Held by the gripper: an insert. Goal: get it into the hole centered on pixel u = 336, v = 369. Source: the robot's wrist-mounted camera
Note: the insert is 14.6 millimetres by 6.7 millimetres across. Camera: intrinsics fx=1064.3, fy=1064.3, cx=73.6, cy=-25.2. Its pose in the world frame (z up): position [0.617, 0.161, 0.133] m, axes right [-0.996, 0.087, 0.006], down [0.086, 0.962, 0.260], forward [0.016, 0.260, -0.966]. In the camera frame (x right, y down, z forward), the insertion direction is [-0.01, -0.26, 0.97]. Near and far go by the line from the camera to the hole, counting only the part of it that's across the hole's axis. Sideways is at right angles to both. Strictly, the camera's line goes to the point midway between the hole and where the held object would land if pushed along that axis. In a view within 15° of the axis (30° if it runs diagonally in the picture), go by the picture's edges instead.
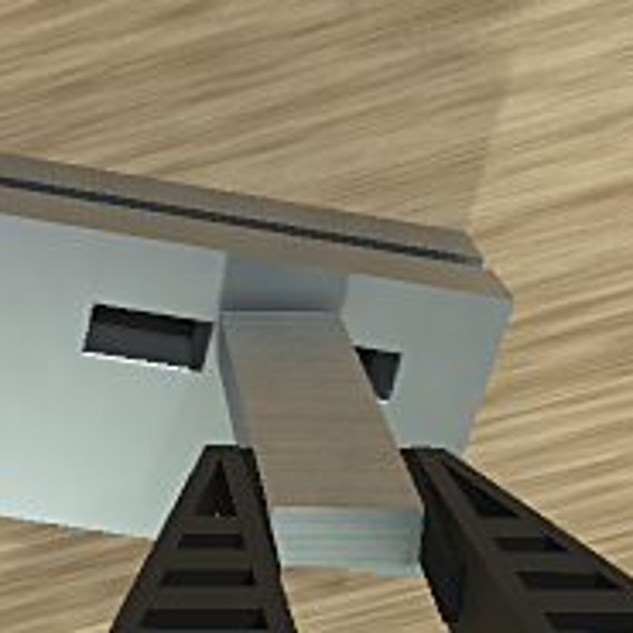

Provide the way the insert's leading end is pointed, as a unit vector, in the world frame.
[0.00, 0.00, -1.00]

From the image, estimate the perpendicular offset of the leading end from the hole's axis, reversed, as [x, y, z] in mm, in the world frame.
[-7.4, 6.3, 0.0]

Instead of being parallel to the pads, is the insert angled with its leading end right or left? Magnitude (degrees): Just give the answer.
0°

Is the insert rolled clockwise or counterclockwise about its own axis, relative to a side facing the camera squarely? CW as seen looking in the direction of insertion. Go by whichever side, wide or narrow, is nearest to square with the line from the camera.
clockwise

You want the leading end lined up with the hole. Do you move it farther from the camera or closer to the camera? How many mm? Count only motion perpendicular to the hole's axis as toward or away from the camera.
farther, 8.1 mm

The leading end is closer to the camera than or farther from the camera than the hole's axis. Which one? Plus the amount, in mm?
closer, 8.1 mm

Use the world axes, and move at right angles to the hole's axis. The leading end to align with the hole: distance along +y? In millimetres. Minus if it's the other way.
6.3

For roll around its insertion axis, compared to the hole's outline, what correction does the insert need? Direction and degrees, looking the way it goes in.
Clockwise 10°

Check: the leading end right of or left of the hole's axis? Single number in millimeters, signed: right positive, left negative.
-5.5

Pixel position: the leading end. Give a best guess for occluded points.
[277, 335]

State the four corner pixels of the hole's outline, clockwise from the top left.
[285, 335], [401, 354], [386, 401], [272, 383]

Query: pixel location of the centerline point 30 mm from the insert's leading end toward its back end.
[337, 518]

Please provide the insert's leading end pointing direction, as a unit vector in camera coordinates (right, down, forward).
[-0.01, -0.26, 0.97]

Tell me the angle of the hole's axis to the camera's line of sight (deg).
38°

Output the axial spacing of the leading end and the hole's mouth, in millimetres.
1.2 mm

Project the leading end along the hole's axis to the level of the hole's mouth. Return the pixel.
[275, 329]

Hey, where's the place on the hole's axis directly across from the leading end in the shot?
[338, 374]

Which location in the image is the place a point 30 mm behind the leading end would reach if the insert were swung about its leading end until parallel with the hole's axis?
[337, 518]

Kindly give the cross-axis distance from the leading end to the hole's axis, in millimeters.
9.8 mm
